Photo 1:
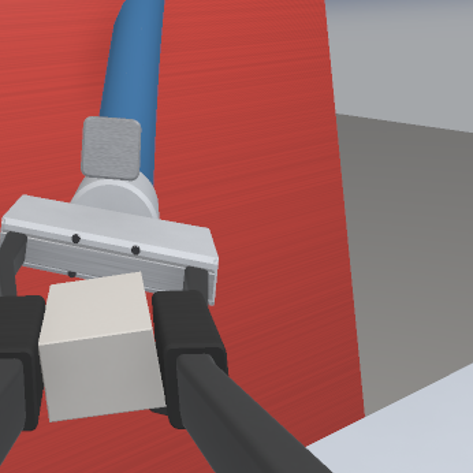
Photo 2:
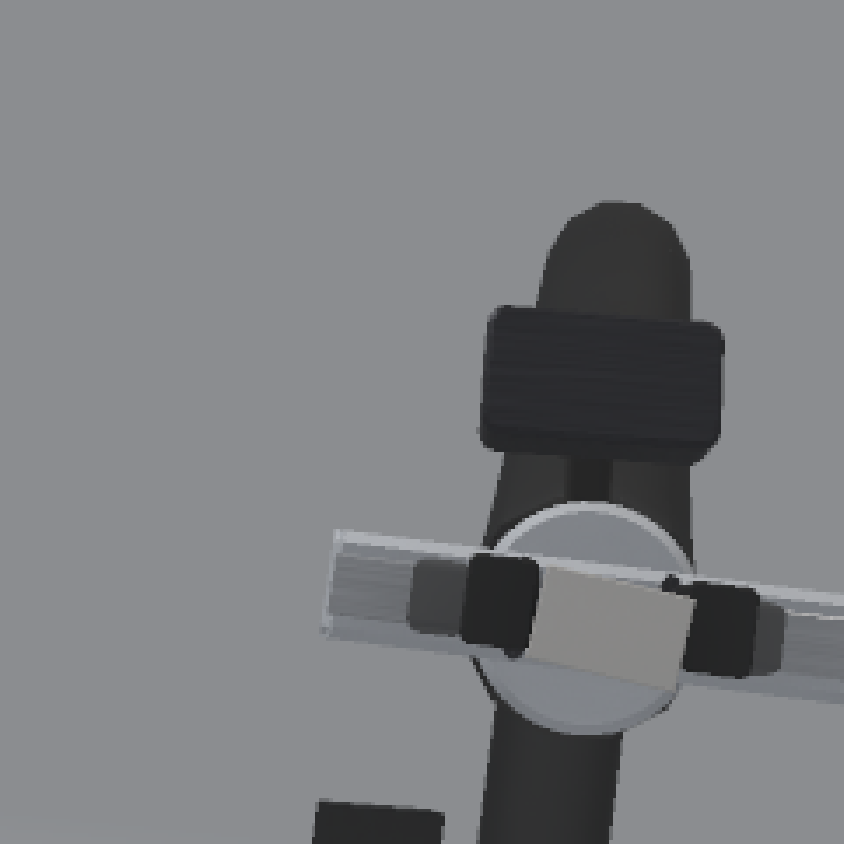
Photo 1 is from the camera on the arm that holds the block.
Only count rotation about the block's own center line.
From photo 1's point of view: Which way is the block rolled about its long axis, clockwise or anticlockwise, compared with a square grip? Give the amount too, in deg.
Anticlockwise, 6.0°
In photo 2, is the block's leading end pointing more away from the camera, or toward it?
Toward
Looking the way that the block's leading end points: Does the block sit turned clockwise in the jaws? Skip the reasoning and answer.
No
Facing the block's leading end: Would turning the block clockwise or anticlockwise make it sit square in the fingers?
Anticlockwise
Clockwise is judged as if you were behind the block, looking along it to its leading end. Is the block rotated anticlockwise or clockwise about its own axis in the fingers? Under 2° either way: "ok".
Anticlockwise
